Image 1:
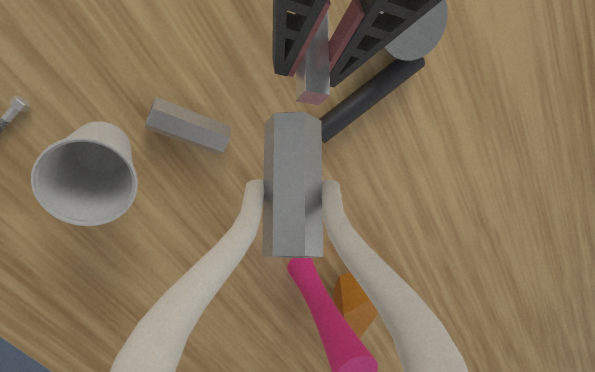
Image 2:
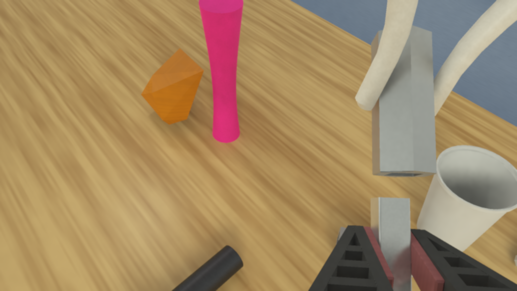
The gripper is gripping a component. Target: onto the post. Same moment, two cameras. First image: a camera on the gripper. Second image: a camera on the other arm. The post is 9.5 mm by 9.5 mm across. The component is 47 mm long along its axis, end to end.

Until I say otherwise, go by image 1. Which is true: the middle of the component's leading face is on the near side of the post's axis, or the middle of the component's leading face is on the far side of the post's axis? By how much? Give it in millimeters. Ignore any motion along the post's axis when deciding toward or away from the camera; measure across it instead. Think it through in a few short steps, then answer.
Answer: Image 1: leading end at (292, 121), post at (312, 98)
Image 2: leading end at (403, 174), post at (389, 198)
Let g be the gap along the axis, d the offset away from image 1's camera, and s the offset to the right in image 1
s ≈ -7.0 mm
In image 1 it looks 7.8 mm out along the axis: 0.91 g + 0.41 d + 0.01 s = 7.8
In image 2 it looks 4.3 mm across the axis (right is positive): -0.64 d - 0.77 s = 4.3
Solving: g = 7.9 mm, d = 1.7 mm
Final answer: Far side, 1.7 mm

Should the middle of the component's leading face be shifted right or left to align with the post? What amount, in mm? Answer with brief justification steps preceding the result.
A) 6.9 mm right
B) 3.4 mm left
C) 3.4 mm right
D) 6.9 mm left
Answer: Leading end at (292, 121), post at (312, 98)
Gap along the axis ≈ 7.9 mm
Pushed straight on, it lands at (292, 100)
Its miss has a component of 19.7 px left
Scale that way ≈ 2.84 px/mm
Offset = 19.7 / 2.84 = 6.9 mm
Final answer: A

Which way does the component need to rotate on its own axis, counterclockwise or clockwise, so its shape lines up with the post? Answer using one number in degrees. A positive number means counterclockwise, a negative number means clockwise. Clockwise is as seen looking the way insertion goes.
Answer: 2
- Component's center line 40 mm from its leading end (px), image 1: (292, 235)
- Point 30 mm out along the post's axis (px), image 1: (313, 181)
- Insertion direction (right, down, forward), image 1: [0.00, -0.98, 0.21]
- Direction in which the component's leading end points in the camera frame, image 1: [0.00, -0.98, 0.21]
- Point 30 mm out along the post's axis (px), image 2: (387, 104)
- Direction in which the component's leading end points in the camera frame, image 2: [-0.04, 0.99, -0.16]
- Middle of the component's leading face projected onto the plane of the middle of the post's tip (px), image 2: (403, 199)
